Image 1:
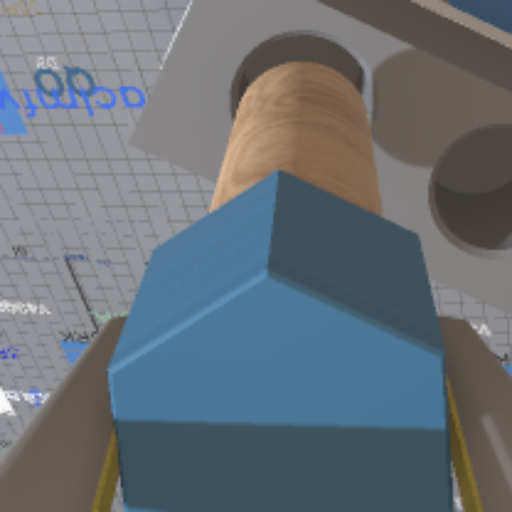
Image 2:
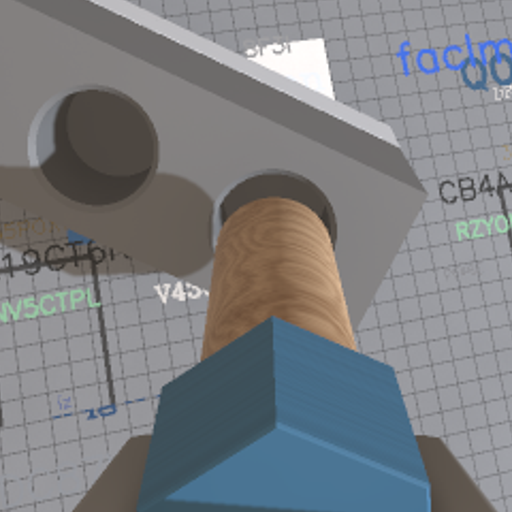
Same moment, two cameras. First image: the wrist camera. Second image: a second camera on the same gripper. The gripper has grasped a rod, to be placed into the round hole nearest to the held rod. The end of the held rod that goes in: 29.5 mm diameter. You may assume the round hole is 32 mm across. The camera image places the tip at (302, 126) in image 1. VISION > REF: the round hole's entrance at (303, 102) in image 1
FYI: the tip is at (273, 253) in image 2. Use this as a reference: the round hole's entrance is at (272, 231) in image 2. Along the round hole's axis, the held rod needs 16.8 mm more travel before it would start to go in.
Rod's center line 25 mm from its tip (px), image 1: (299, 168)
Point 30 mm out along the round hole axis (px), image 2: (270, 270)
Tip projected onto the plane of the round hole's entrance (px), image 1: (301, 101)
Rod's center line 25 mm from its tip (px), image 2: (275, 294)
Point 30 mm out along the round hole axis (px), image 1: (306, 150)

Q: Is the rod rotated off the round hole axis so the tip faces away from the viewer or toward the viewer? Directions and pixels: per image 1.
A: Away

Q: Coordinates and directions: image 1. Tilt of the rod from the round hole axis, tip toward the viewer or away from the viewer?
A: Away
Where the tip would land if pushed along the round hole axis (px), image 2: (274, 232)
